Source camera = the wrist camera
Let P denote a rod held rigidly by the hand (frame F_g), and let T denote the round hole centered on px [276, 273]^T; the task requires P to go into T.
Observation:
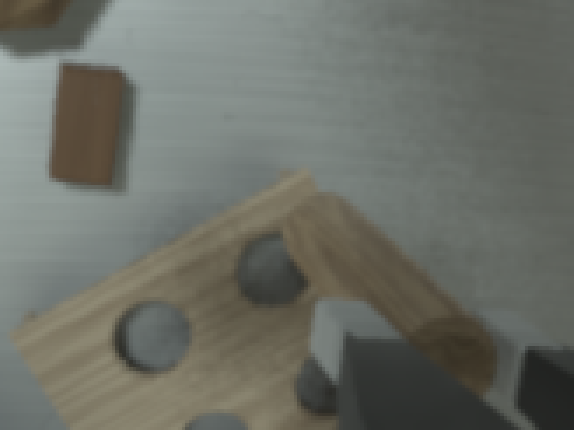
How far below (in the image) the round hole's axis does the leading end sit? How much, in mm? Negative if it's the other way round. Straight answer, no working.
-21
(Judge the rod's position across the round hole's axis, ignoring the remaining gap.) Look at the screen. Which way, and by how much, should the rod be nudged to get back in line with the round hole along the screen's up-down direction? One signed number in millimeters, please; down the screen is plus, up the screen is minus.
+21 mm
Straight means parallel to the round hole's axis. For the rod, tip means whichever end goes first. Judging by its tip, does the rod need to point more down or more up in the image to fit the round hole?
down
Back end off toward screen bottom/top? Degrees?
Toward screen bottom, 2°
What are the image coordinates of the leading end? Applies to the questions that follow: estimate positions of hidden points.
(320, 229)
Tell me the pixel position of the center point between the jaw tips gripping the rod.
(415, 331)
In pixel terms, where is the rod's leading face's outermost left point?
(290, 228)
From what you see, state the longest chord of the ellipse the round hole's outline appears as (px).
80 px
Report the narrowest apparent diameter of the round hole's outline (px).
75 px
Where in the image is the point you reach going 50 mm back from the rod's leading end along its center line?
(393, 309)
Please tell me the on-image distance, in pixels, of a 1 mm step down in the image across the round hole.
3.7
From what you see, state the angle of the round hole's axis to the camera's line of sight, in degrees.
21°
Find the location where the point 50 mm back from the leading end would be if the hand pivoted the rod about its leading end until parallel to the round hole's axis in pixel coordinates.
(395, 299)
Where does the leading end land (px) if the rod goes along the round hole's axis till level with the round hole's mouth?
(281, 193)
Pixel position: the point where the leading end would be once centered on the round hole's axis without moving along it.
(313, 320)
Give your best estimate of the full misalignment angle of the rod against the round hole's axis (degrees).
2°
